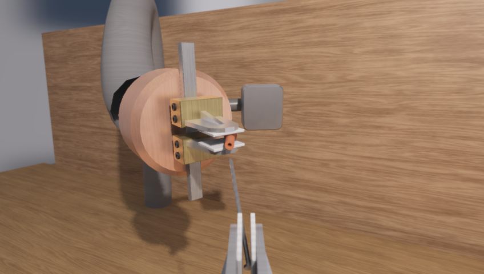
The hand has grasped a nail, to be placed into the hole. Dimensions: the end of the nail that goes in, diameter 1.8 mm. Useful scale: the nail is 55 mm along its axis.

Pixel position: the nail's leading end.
[230, 157]

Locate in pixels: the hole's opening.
[229, 145]

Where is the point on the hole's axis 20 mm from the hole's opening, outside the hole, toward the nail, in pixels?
[228, 156]

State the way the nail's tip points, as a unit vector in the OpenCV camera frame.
[-0.16, -0.68, 0.72]

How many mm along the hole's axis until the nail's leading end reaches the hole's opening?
13.6 mm

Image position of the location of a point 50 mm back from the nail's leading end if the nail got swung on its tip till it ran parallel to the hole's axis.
[227, 205]

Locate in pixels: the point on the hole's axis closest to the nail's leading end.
[228, 152]

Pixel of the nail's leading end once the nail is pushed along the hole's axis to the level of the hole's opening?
[230, 149]

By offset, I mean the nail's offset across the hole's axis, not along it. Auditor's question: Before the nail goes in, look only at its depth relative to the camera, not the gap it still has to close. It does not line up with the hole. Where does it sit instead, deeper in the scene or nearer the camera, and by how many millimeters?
Deeper in the scene, 2.6 mm

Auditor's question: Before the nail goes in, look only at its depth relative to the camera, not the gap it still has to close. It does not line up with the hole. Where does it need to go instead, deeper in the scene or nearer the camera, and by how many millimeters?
Nearer the camera, 2.6 mm

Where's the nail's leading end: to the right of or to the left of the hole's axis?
right

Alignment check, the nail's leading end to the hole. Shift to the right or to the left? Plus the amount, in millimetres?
left, 0.9 mm

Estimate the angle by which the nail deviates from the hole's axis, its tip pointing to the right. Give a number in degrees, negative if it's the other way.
-10

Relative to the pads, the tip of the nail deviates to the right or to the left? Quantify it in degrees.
left, 9°

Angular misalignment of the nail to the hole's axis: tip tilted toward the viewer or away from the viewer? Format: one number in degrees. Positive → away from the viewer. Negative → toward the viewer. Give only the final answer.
-28

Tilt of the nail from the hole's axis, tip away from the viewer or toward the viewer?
toward
